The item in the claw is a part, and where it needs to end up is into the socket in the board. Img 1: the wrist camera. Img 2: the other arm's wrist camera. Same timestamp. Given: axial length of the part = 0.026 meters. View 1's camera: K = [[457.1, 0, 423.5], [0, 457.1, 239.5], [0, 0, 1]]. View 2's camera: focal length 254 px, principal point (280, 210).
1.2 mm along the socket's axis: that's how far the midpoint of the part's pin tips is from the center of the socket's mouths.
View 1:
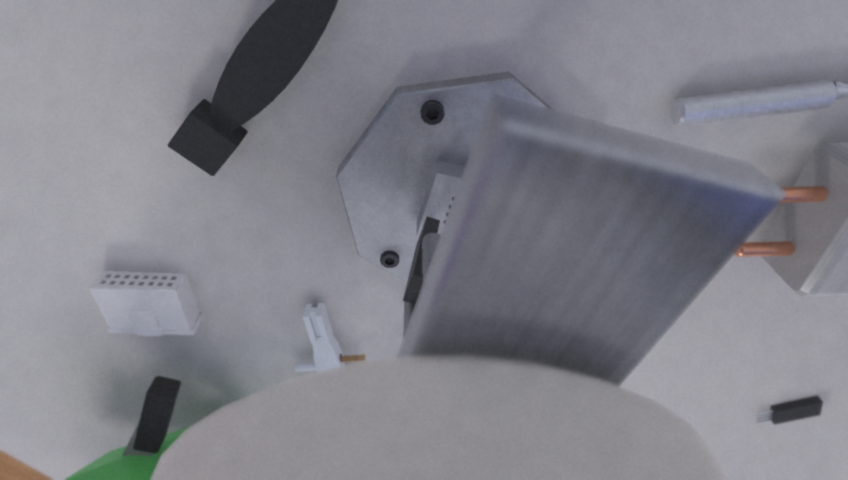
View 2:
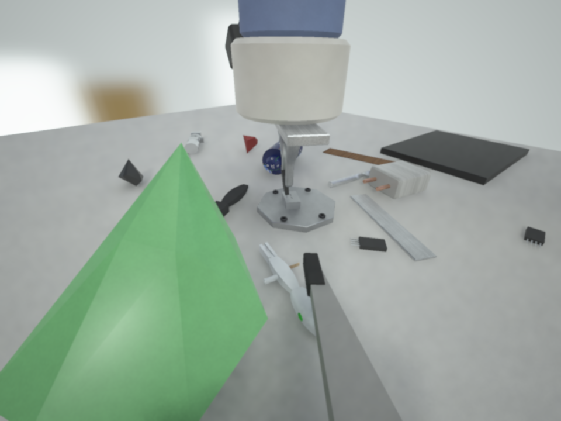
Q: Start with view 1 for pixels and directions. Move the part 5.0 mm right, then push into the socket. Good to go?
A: Not yet. Swing the part's rear end 11° right and 7° towards the camera, pivoting on its leading end. Then make that move, and slide it straight in.
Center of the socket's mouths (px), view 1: (449, 211)
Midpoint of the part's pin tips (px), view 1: (431, 216)
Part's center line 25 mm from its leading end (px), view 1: (415, 287)
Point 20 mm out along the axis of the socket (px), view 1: (454, 258)
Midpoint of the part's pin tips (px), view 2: (286, 196)
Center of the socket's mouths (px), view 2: (291, 196)
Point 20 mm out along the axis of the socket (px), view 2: (291, 176)
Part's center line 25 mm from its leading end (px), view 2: (284, 173)
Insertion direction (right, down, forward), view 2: [-0.01, 0.85, 0.53]
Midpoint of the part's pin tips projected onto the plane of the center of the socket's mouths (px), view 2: (286, 197)
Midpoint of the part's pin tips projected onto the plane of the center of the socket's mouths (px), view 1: (431, 213)
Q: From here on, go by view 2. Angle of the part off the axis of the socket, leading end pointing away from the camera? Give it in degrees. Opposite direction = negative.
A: +12
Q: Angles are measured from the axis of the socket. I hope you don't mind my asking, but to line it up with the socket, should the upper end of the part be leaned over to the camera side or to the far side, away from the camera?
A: Far side
